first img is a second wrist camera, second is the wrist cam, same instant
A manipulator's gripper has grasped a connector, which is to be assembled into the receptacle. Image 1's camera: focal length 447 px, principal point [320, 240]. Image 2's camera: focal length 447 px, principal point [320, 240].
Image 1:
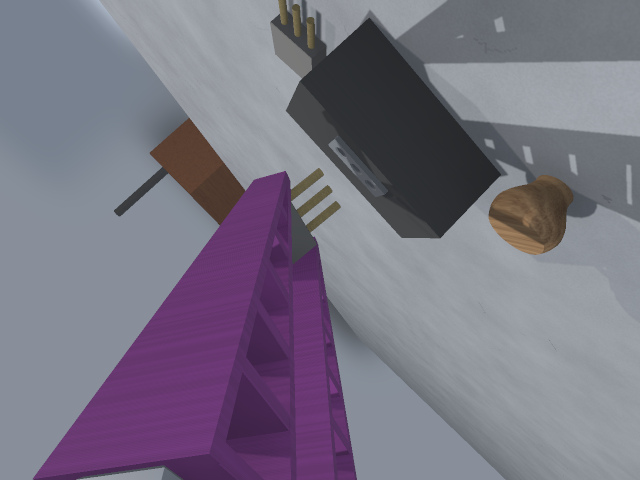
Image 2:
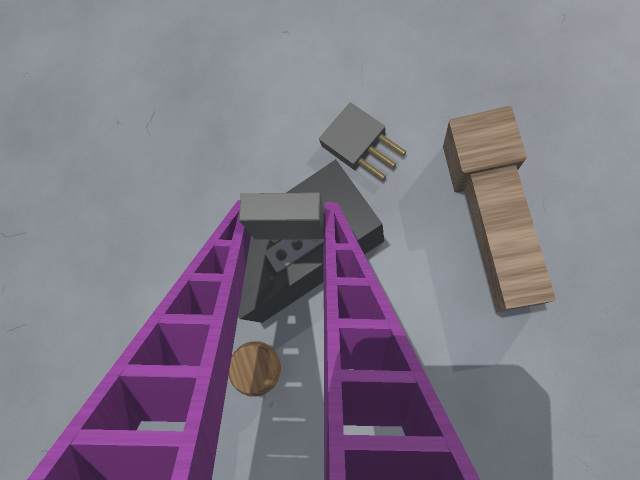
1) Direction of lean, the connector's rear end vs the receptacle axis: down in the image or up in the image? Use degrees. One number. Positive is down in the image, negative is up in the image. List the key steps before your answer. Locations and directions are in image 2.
Tip at [295, 238]
30 mm back along its center line: [283, 214]
If it were straight, that would be at [275, 217]
The difference has a component of 2.5 px up in the image
At about 2.94 px/mm, that's 2.5 / 2.94 = 0.9 mm
Its rear end leans asin(0.9 / 30) = 2° that way, so its tip points down in the image
=> -2
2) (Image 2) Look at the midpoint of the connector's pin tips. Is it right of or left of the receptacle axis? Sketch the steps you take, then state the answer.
Tip at [295, 238], receptacle at [296, 244]
Gap along the axis ≈ 12.4 mm
Pushed straight in, it lands at [301, 245]
Its miss has a component of 5.2 px right
Scale that way ≈ 2.34 px/mm
Offset = 5.2 / 2.34 = 2.2 mm
=> right
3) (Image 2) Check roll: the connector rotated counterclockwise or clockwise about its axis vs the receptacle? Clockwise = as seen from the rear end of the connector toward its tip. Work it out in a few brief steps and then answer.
Across its tip, its midline runs from [271, 238] to [319, 238]
Matched to the receptacle, that would run from [274, 251] to [315, 225]
So it's rolled about 33° clockwise
=> clockwise
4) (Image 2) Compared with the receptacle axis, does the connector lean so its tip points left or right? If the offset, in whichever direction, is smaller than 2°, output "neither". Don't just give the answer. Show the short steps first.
Tip at [295, 238]
30 mm back along its center line: [283, 214]
If it were straight, that would be at [275, 217]
The difference has a component of 7.8 px right
At about 2.97 px/mm, that's 7.8 / 2.97 = 2.6 mm
Its rear end leans asin(2.6 / 30) = 5° that way, so its tip points left
=> left
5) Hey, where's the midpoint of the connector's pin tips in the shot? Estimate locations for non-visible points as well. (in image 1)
[329, 188]
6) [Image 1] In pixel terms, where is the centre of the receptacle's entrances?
[355, 169]
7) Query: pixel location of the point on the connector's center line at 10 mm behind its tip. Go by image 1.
[308, 205]
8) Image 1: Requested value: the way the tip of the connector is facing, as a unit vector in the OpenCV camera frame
[0.76, -0.63, 0.17]
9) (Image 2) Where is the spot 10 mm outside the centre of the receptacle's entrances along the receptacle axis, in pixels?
[291, 239]
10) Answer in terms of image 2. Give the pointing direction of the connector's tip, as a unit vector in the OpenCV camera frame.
[0.08, 0.26, 0.96]
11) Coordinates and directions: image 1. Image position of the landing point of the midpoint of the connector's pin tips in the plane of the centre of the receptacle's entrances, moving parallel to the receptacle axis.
[353, 165]
